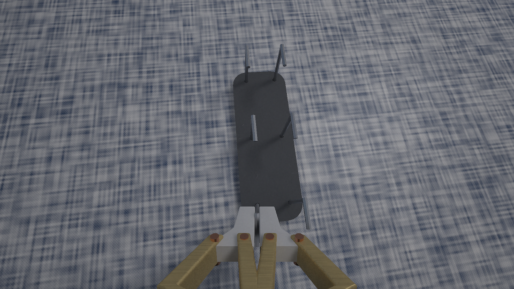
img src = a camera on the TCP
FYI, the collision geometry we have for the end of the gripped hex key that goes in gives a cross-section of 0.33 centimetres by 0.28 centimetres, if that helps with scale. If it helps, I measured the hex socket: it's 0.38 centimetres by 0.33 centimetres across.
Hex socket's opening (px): (257, 205)
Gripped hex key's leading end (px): (257, 205)
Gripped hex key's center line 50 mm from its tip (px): (256, 215)
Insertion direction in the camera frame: [-0.05, 0.28, 0.96]
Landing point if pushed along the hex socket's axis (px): (257, 205)
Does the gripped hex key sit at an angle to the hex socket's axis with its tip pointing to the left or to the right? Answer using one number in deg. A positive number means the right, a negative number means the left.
+3
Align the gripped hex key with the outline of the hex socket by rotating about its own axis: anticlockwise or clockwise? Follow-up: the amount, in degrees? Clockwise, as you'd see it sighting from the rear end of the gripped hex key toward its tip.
Unclear from this view: probably between 47° clockwise and 13° anticlockwise. A closer look or another angle would help.
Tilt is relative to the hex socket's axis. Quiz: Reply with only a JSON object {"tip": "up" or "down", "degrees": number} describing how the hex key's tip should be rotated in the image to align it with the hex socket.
{"tip": "down", "degrees": 8}
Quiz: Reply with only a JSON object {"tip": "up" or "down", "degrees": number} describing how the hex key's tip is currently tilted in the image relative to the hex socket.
{"tip": "up", "degrees": 8}
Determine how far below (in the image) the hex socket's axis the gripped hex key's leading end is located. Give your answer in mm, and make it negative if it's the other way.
0
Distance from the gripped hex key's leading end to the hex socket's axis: 0 mm
